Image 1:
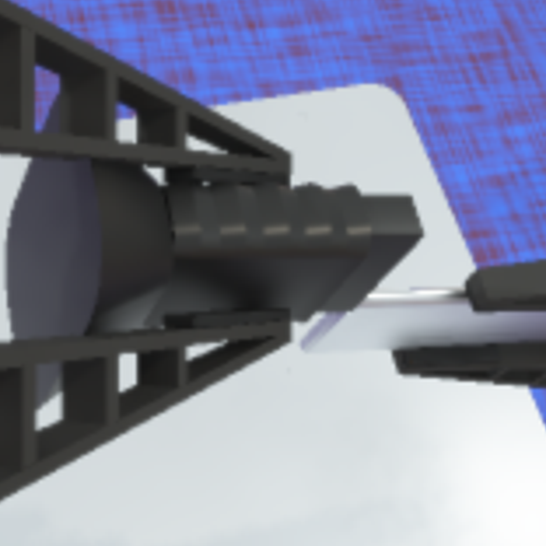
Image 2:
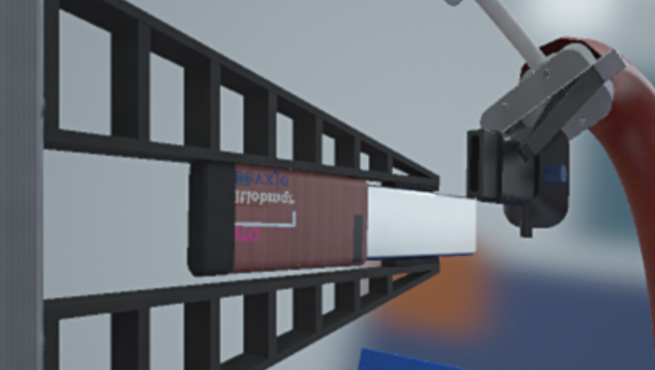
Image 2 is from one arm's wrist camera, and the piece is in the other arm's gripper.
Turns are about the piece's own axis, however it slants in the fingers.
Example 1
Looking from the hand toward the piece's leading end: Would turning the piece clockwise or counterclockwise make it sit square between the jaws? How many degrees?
30° clockwise
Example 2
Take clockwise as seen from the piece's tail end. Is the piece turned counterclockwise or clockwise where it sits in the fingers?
counterclockwise
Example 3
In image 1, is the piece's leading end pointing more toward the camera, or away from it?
away
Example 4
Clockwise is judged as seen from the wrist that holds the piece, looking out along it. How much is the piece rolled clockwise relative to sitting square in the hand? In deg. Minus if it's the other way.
-30
